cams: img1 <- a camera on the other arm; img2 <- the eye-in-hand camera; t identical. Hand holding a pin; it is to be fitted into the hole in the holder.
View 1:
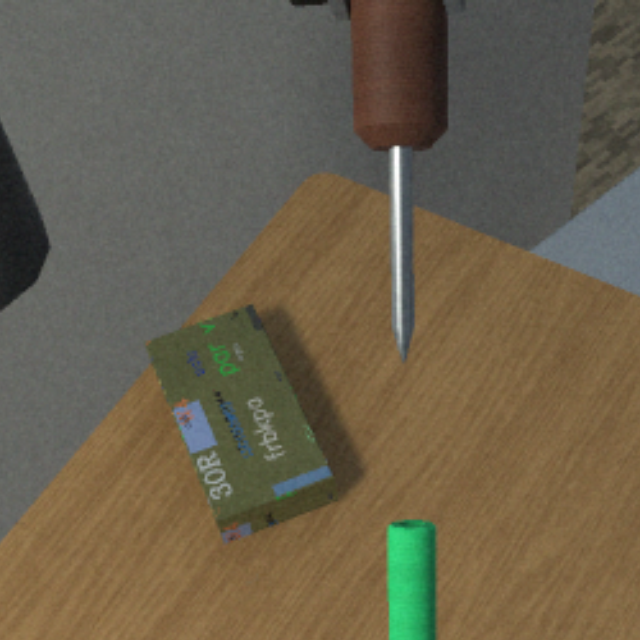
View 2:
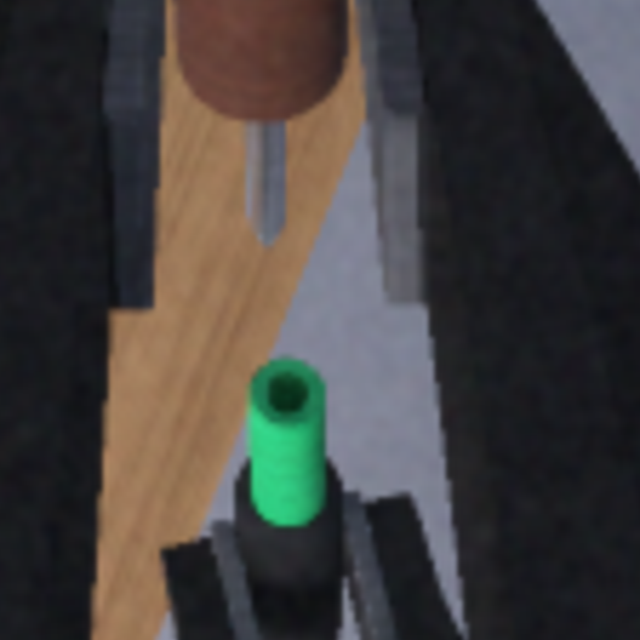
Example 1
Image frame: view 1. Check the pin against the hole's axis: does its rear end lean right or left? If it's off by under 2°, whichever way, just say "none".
none

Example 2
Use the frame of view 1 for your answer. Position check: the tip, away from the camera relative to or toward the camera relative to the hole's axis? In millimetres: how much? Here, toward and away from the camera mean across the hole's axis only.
2.2 mm away

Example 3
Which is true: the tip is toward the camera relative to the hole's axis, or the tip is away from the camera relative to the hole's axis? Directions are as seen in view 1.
away

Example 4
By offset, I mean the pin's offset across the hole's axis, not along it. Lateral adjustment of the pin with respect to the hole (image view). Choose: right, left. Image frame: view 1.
Right

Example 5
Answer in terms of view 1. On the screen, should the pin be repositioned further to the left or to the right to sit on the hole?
It should be repositioned further to the right.
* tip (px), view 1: (403, 362)
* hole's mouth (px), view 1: (411, 523)
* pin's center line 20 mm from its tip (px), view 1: (401, 187)
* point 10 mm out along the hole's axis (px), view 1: (410, 443)
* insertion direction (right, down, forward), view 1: [0.02, 0.96, 0.27]
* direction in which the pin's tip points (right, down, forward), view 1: [0.02, 0.96, 0.27]
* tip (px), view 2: (267, 246)
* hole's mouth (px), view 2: (286, 392)
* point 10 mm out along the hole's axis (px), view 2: (285, 333)
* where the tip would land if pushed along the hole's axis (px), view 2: (270, 368)
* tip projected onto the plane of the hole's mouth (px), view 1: (405, 520)

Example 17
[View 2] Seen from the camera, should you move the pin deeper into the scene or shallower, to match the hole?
Shallower

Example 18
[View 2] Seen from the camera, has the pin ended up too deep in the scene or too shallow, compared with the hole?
Too deep
